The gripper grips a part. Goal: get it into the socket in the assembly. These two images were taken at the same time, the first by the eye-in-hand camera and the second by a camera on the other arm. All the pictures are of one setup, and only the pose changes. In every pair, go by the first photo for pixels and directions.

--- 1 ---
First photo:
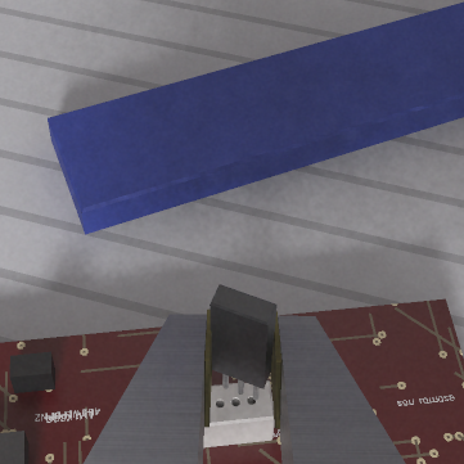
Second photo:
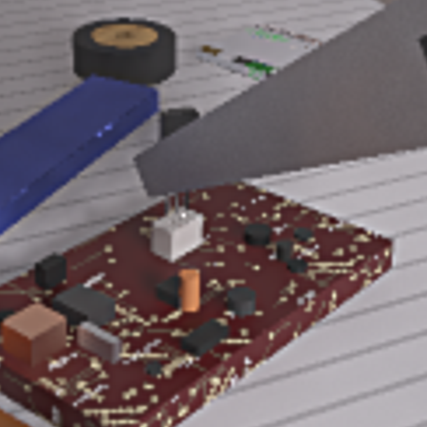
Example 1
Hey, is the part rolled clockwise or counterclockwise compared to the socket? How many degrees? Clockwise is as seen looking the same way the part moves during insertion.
clockwise, 29 degrees

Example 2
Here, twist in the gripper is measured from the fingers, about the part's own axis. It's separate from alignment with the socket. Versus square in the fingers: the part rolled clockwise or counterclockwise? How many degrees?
clockwise, 21 degrees

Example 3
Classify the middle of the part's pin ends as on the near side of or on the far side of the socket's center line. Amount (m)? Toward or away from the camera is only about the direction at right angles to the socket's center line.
far side, 0.0013 m

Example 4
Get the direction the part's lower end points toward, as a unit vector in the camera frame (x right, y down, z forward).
[0.01, 0.66, 0.75]

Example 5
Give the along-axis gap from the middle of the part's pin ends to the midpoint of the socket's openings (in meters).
0.0010 m

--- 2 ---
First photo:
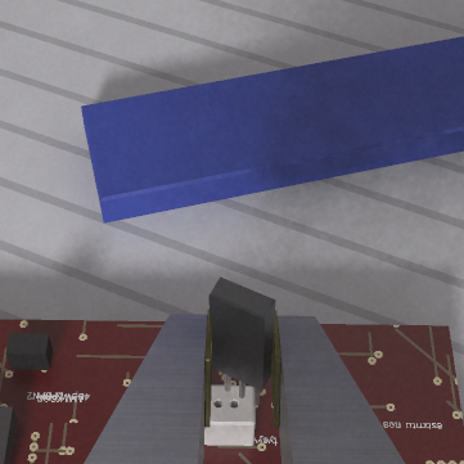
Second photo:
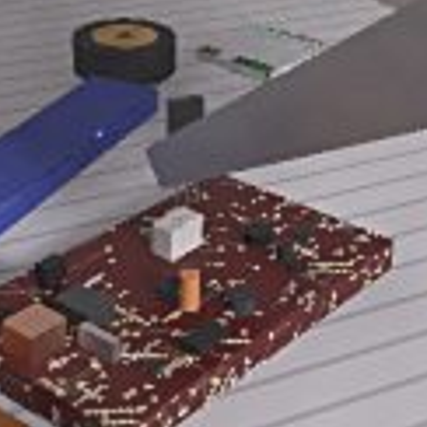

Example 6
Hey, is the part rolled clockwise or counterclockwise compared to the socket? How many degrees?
clockwise, 26 degrees

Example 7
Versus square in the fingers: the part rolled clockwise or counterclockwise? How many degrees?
clockwise, 26 degrees

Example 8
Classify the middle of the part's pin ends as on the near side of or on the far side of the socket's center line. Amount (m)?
0.0000 m

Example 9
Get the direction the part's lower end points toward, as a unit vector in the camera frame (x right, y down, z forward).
[0.02, 0.71, 0.71]

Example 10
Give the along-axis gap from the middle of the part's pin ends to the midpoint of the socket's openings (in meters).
0.0032 m

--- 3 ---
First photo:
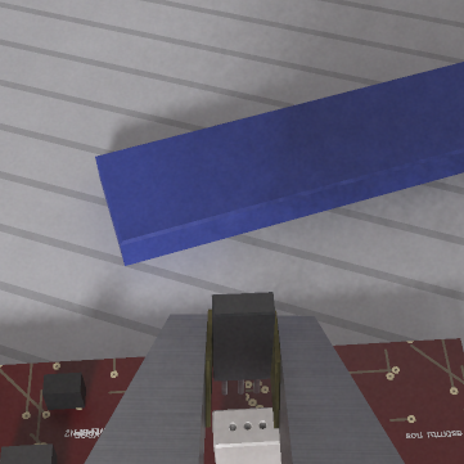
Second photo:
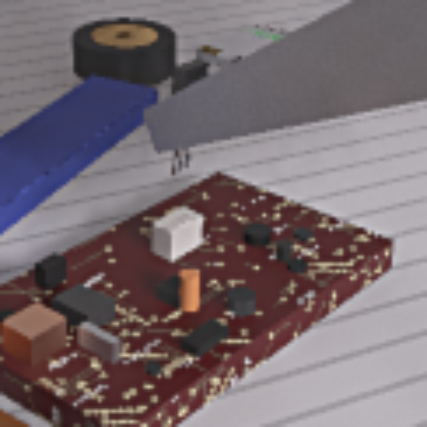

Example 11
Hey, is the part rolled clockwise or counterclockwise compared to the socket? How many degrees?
counterclockwise, 1 degree

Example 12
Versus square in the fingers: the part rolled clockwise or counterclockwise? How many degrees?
counterclockwise, 4 degrees

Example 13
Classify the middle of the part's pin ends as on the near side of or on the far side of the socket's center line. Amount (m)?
near side, 0.0009 m

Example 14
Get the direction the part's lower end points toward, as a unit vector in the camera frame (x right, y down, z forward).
[0.01, 0.66, 0.75]

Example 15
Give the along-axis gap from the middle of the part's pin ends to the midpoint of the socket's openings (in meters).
0.0137 m

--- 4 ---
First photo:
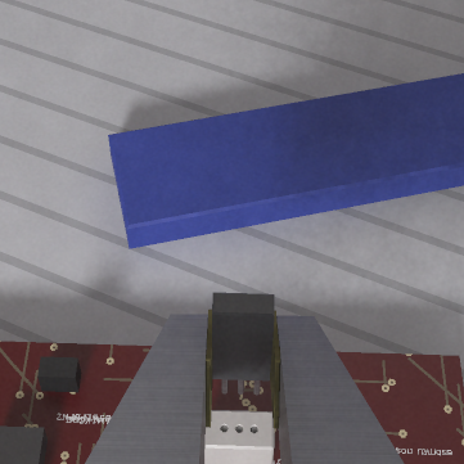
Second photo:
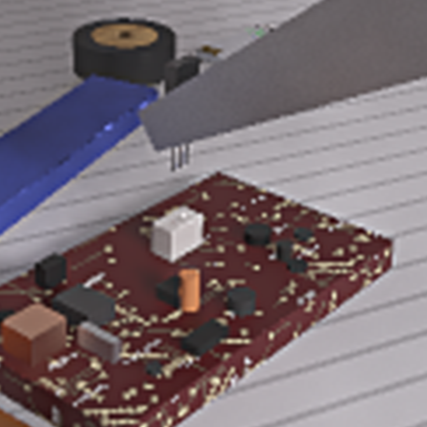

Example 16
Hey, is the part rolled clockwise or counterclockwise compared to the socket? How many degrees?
0 degrees

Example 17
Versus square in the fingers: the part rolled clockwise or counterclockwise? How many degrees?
clockwise, 1 degree

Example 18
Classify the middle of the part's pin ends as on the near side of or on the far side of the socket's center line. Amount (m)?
0.0000 m

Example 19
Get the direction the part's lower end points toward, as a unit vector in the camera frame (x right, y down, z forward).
[0.01, 0.66, 0.75]

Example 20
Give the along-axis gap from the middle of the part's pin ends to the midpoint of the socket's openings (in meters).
0.0141 m

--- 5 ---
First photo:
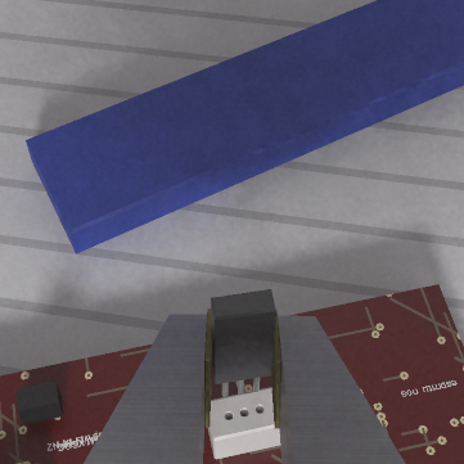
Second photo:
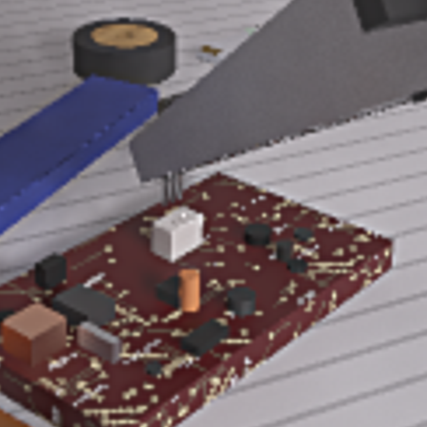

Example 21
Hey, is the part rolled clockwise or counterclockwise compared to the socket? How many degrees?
clockwise, 2 degrees

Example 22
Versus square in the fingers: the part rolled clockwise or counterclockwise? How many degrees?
counterclockwise, 10 degrees

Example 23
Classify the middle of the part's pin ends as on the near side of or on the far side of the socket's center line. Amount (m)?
far side, 0.0018 m

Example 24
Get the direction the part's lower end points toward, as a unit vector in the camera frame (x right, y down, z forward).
[0.01, 0.66, 0.75]

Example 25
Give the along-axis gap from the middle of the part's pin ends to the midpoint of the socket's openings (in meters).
0.0039 m

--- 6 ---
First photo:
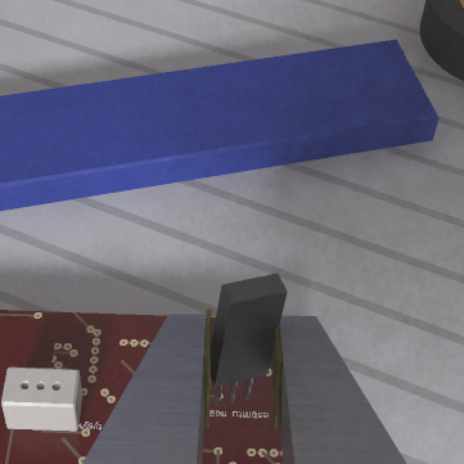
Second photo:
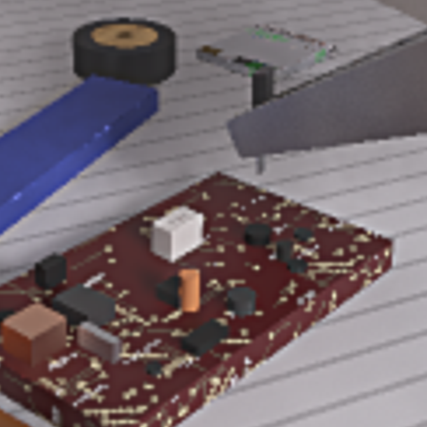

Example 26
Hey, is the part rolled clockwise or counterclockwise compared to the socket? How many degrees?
counterclockwise, 20 degrees

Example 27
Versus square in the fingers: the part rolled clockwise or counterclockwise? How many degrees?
counterclockwise, 21 degrees

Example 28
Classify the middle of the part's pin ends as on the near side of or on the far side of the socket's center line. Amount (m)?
near side, 0.0063 m

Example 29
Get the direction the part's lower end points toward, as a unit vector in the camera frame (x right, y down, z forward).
[-0.11, 0.77, 0.63]

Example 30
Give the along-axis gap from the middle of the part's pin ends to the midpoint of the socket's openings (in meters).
0.0028 m
